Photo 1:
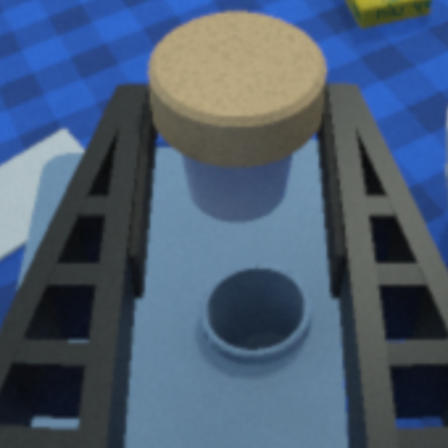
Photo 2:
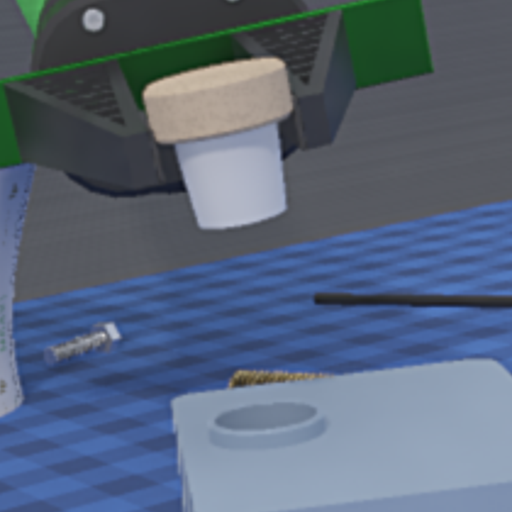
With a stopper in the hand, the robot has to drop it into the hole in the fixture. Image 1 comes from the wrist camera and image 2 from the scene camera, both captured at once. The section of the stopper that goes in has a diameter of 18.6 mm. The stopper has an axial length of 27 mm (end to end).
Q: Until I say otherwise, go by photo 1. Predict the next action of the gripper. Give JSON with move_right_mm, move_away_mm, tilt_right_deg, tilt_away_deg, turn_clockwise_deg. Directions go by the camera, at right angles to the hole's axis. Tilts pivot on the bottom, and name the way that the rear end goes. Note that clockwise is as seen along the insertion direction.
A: {"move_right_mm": -0.3, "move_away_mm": 0.8, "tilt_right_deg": -6, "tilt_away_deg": -1, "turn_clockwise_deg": 0}
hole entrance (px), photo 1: (255, 307)
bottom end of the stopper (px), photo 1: (237, 185)
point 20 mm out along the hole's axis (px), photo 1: (245, 247)
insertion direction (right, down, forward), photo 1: [0.10, 0.70, 0.71]
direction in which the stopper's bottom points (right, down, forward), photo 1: [0.00, 0.72, 0.69]
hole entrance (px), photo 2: (265, 416)
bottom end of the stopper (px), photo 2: (242, 216)
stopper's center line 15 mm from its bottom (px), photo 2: (225, 136)
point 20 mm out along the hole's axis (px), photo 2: (255, 312)
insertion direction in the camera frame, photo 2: [0.10, 0.97, 0.24]
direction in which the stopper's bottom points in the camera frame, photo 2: [0.20, 0.94, 0.27]
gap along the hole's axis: 38.1 mm
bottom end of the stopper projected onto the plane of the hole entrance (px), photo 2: (263, 415)
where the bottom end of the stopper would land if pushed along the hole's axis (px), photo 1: (257, 310)
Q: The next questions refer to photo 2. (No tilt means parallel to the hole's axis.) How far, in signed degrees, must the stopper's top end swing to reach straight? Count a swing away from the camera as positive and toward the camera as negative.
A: +2.4°
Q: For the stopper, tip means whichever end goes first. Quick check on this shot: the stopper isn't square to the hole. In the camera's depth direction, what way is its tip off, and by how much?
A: Away from the camera, 2.4°
